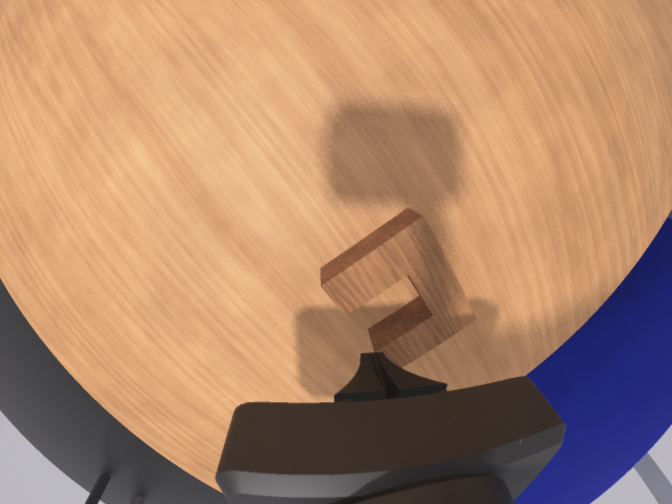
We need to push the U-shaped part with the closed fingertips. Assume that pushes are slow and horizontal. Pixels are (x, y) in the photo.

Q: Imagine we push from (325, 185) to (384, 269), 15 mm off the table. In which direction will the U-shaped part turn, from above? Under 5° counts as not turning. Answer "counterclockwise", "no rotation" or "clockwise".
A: no rotation
